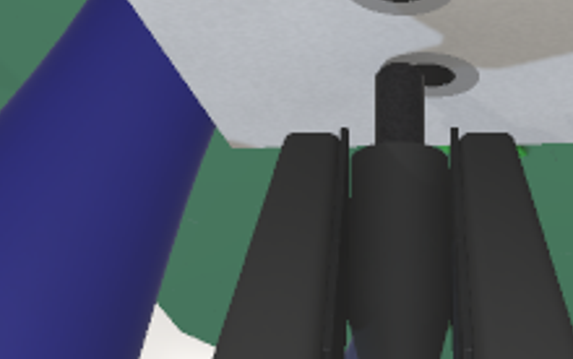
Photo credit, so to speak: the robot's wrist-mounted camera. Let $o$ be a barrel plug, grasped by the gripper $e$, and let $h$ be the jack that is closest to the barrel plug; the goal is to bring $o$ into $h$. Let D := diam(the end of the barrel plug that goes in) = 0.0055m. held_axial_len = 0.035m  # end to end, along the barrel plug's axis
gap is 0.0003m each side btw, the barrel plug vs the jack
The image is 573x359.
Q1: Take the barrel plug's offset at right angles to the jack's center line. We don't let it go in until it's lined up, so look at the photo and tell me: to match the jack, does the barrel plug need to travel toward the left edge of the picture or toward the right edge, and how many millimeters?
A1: Toward the right edge, 3.4 mm
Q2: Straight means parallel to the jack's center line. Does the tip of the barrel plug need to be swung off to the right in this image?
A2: Yes.
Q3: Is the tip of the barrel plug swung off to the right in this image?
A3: No.
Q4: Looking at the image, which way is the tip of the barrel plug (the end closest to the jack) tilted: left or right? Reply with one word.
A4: left
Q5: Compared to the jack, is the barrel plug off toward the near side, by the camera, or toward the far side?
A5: Toward the near side, 1.5 mm.
